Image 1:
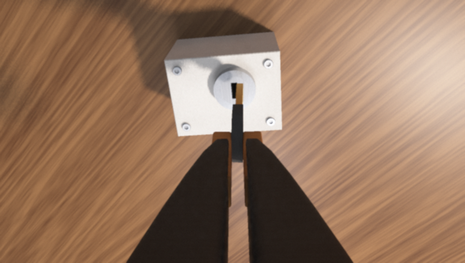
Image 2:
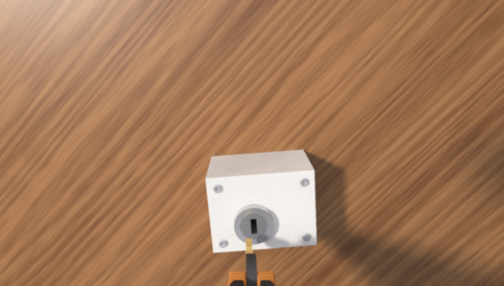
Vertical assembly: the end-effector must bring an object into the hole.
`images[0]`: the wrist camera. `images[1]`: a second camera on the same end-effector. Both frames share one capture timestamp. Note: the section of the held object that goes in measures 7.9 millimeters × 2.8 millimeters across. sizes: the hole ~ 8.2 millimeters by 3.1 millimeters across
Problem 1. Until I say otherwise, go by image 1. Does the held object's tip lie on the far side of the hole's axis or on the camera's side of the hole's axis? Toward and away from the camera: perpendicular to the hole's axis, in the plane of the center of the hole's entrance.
Camera's side
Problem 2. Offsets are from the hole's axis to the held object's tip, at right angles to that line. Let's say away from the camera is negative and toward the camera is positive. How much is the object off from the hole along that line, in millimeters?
+4.6 mm
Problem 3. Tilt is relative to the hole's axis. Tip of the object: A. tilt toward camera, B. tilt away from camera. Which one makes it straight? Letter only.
B
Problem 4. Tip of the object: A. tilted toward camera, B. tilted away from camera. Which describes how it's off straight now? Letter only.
A
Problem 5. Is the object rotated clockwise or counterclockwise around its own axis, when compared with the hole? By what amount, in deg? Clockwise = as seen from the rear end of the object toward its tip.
Clockwise, 4 degrees
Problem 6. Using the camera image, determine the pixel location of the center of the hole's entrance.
(234, 90)
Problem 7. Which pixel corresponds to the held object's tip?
(240, 88)
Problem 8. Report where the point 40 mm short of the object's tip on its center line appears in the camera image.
(237, 139)
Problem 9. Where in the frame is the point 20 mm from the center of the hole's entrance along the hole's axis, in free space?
(233, 108)
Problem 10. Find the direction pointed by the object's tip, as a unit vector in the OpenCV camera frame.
[0.04, -0.55, 0.83]
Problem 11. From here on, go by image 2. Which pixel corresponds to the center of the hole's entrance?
(253, 226)
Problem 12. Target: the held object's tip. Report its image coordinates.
(248, 242)
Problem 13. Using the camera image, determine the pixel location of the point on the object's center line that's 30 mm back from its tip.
(250, 273)
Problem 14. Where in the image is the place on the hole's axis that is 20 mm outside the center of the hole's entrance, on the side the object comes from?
(255, 246)
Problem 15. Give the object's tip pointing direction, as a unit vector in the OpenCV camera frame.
[-0.04, -0.17, 0.99]
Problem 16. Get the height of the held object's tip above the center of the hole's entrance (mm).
8.1 mm
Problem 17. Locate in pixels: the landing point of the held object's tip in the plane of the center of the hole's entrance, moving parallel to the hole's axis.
(248, 234)
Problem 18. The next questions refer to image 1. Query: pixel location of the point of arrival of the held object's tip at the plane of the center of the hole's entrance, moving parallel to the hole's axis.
(240, 81)
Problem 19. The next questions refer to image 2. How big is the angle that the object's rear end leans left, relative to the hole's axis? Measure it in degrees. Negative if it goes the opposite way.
-1
